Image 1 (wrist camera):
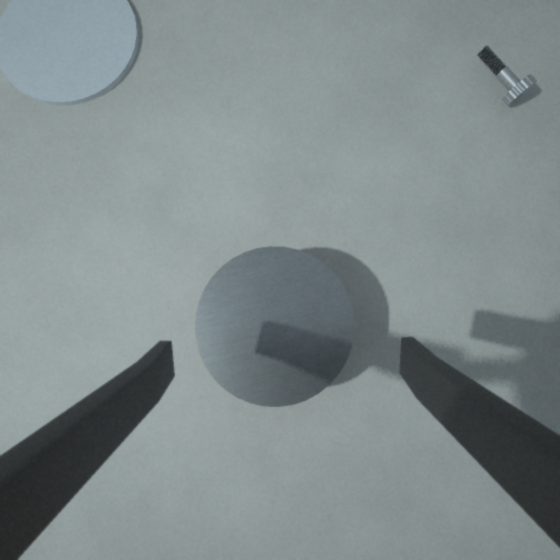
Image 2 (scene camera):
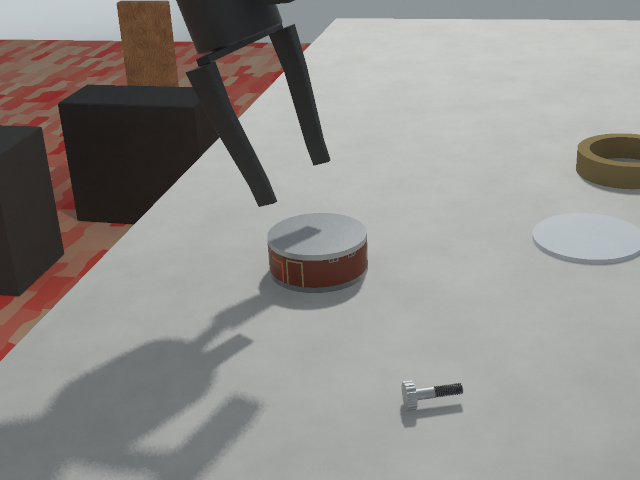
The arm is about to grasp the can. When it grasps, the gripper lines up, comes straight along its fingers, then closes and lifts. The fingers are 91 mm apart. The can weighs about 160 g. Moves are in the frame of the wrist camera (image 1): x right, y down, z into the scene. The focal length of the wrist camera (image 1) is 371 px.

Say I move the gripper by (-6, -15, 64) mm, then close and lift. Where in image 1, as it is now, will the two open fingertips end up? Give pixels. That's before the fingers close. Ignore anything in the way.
(195, 308) and (353, 306)

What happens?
It's held firmly, and lifts cleanly.

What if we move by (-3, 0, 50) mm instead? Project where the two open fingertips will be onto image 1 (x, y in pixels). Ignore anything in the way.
(193, 339) and (363, 336)

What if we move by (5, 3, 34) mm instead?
(202, 350) and (387, 347)
